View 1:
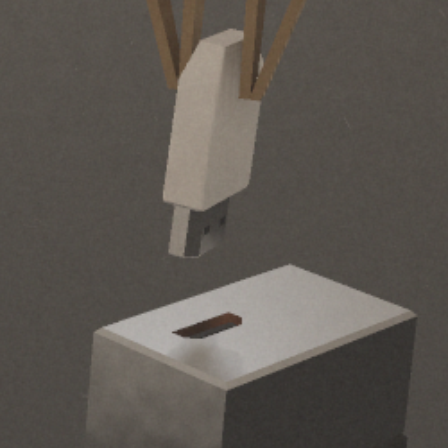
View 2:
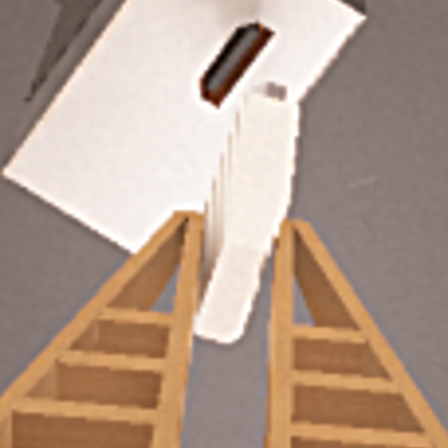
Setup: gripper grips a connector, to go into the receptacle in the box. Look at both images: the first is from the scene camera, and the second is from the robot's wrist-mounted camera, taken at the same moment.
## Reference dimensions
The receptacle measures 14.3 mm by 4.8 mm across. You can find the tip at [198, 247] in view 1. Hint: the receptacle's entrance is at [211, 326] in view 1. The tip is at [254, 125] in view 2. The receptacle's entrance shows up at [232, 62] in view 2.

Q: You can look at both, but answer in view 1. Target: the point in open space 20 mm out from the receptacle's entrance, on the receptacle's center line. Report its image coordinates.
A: [222, 209]
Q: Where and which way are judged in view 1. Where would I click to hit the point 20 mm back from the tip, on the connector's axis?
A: [215, 129]
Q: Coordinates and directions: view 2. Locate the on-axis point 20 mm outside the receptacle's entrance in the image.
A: [224, 134]
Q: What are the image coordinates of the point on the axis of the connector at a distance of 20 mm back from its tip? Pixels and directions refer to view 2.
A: [241, 212]
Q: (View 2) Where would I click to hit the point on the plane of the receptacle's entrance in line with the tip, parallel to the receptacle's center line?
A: [258, 82]
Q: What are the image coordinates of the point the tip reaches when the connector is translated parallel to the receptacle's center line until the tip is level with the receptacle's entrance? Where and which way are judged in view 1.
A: [192, 317]
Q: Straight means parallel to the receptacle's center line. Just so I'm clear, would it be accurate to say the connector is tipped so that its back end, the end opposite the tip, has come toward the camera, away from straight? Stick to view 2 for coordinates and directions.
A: No
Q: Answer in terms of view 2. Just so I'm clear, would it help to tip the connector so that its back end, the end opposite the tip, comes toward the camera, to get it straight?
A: Yes
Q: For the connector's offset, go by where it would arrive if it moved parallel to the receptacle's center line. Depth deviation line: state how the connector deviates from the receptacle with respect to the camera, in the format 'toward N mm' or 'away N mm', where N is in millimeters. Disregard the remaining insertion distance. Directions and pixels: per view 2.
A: away 2.7 mm
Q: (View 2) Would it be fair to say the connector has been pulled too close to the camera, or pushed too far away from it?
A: pushed
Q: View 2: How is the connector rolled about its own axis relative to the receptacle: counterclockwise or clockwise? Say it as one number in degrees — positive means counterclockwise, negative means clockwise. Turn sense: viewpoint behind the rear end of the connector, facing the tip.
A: 17
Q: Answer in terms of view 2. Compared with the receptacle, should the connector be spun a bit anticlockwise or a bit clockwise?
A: clockwise
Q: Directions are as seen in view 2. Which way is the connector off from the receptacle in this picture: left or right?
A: right
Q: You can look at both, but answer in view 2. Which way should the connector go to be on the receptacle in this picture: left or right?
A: left
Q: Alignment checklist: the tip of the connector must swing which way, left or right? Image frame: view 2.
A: left
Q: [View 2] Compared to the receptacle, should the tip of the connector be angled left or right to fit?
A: Left.
